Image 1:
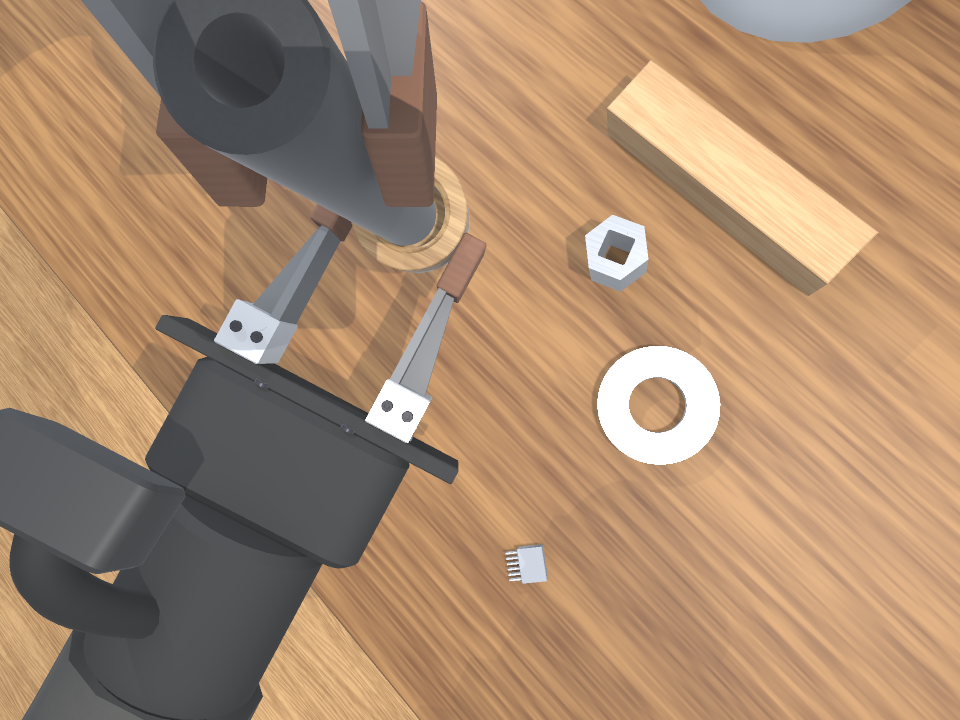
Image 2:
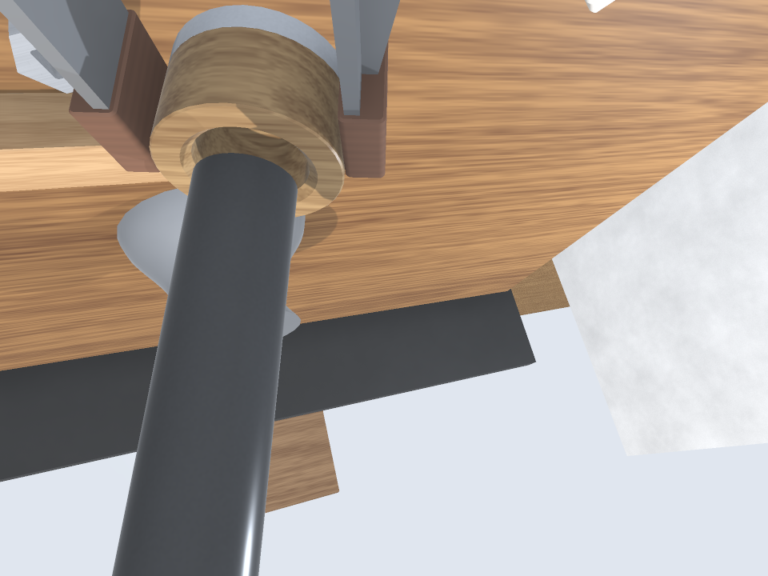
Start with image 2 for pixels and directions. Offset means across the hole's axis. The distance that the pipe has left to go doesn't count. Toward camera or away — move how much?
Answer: 2 mm away from the camera.

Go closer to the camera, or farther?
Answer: Farther.

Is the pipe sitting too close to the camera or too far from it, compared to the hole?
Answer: Too close
